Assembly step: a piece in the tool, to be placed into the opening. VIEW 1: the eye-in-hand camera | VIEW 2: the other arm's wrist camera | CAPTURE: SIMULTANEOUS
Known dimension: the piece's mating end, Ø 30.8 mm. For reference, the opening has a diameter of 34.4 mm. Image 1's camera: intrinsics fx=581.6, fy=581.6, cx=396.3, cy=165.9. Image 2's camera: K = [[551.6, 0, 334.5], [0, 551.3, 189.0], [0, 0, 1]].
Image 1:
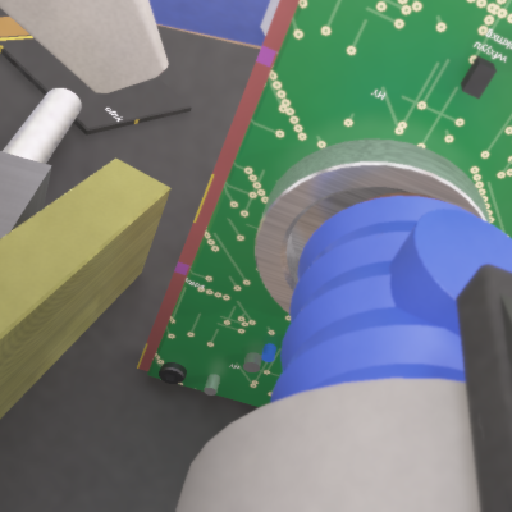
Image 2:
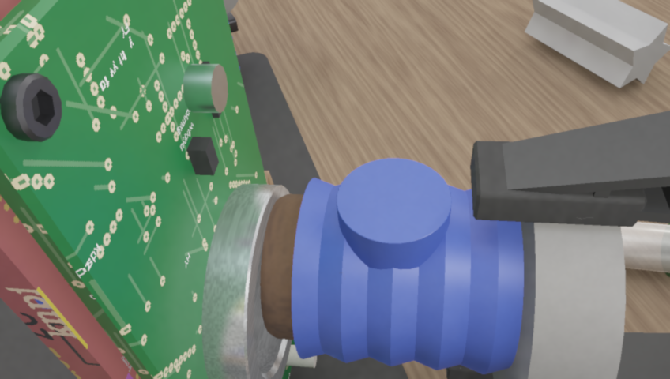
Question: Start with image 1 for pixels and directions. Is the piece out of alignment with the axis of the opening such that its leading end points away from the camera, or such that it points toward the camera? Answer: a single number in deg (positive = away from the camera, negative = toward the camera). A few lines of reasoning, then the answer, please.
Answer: Leading end at x=403, y=254
30 mm back along its center line: x=405, y=392
If it were straight, that would be at x=405, y=392
The difference has a component of 0.0 px toward the camera
At about 4.25 px/mm, that's 0.0 / 4.25 = 0.0 mm
Its rear end leans asin(0.0 / 30) = 0° that way
So: 0
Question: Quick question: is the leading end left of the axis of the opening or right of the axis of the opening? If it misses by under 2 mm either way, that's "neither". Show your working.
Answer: Leading end at x=403, y=254, opening at x=375, y=263
Gap along the axis ≈ 0.1 mm
Pushed straight in, it lands at x=403, y=254
Its miss has a component of 28.1 px right
Scale that way ≈ 5.22 px/mm
Offset = 28.1 / 5.22 = 5.4 mm
So: Right
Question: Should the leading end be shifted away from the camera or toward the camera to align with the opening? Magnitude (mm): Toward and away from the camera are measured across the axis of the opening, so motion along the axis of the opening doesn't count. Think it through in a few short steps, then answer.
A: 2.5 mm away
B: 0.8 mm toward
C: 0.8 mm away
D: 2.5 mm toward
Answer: Image 1: leading end at x=403, y=254, opening at x=375, y=263
Image 2: leading end at x=278, y=264, opening at x=277, y=291
Let g be the gap along the axis, d the offset away from image 1's camera, and s the offset to the right in image 1
s ≈ 5.4 mm
In image 1 it looks -1.9 mm out along the axis: 0.68 g + 0.73 d - 0.03 s = -1.9
In image 2 it looks -0.3 mm out along the axis: 0.97 g + 0.23 d + 0.03 s = -0.3
Solving: g = 0.1 mm, d = -2.5 mm
So: A
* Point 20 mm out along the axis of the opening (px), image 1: x=371, y=347
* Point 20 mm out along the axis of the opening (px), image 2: x=369, y=297
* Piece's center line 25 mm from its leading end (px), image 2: x=395, y=271
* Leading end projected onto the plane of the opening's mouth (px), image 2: x=278, y=264
